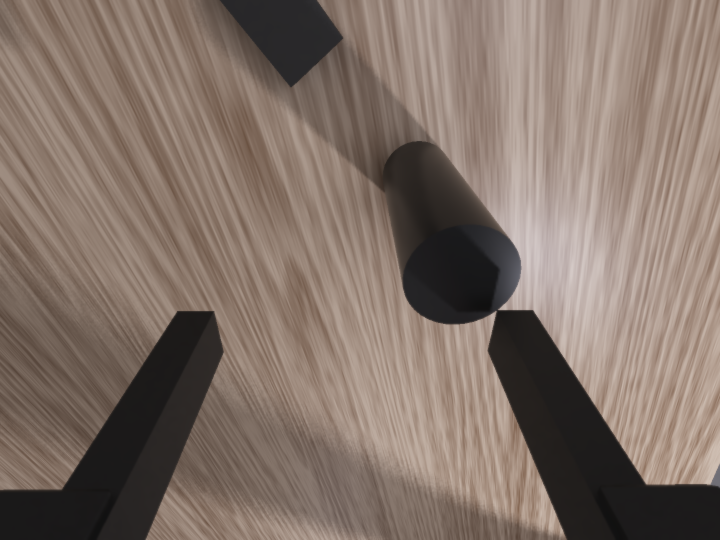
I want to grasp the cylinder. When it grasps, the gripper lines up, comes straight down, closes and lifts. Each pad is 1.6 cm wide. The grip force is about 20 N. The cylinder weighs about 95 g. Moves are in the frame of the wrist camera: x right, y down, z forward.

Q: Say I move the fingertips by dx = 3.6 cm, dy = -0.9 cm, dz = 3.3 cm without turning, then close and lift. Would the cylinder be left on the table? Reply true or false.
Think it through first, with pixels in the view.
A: Open fingertips: (344, 293) and (555, 293)
Their height above the table: 7.9 cm
Way in: clear.
The fingers overlap it by 2.3 cm from their tips.
They only catch its edge, so the first finger pushes it aside.
Answer: true
